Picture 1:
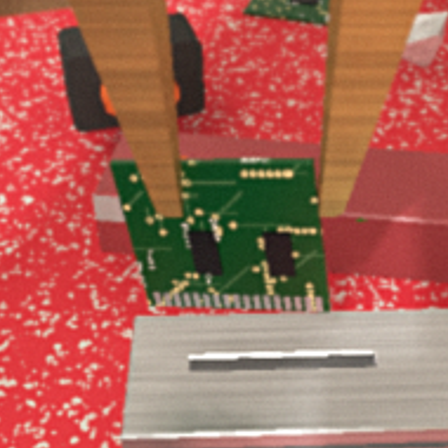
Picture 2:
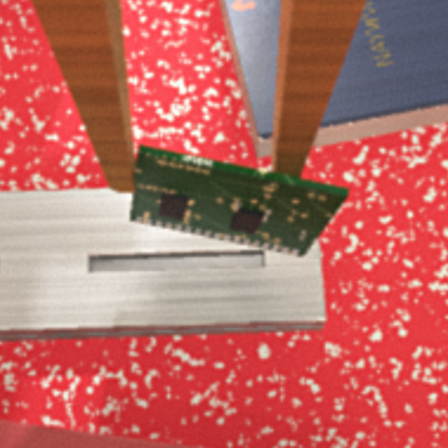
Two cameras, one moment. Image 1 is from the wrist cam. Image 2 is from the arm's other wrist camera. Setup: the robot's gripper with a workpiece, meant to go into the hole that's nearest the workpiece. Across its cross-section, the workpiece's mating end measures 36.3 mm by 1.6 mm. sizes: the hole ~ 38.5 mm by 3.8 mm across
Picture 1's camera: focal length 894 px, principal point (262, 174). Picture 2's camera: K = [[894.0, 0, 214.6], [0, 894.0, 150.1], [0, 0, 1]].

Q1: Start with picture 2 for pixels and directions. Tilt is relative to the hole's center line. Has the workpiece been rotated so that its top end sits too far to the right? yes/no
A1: yes
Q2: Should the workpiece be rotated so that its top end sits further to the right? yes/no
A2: no
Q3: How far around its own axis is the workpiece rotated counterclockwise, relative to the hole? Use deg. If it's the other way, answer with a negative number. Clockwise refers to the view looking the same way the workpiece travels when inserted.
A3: -12
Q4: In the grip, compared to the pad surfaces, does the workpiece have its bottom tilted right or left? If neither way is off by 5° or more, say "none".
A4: Left
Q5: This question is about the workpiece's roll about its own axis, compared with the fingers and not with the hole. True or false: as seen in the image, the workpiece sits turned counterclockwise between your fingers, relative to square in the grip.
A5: False
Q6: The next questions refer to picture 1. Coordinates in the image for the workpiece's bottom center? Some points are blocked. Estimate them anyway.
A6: (238, 306)
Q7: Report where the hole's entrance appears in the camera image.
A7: (283, 361)
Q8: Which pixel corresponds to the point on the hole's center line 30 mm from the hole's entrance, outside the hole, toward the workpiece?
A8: (285, 251)
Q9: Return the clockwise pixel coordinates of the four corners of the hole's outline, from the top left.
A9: (190, 356), (374, 352), (377, 365), (189, 370)
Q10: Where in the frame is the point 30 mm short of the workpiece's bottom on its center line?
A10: (214, 185)
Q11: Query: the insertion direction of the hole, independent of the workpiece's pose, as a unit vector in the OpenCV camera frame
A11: [0.00, 0.81, 0.59]
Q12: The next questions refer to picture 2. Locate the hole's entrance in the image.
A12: (176, 260)
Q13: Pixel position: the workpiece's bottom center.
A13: (217, 236)
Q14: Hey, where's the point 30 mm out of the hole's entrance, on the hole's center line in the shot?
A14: (170, 214)
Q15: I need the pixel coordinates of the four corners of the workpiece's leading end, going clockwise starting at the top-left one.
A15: (130, 214), (304, 250), (303, 257), (128, 221)
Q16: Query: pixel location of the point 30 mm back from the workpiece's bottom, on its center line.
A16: (239, 181)
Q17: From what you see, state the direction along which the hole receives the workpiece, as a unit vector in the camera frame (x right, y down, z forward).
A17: [0.00, 0.40, 0.92]
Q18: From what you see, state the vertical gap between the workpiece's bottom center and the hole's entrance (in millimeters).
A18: 16.0 mm
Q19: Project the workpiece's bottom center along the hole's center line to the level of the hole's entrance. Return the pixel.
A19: (217, 258)
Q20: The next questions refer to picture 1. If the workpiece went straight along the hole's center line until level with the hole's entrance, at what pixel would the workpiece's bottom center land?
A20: (239, 362)
